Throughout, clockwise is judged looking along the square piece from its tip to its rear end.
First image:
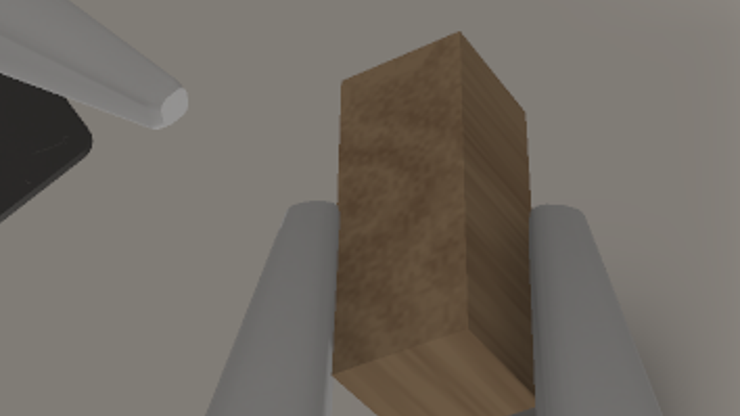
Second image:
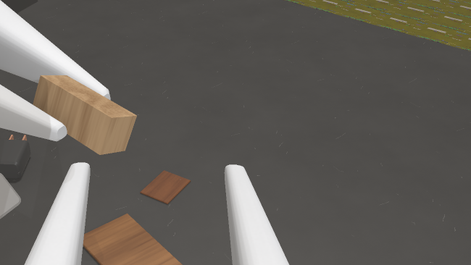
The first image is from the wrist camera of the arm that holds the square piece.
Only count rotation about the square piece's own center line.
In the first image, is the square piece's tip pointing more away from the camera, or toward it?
Away

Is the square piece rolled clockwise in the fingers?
Yes
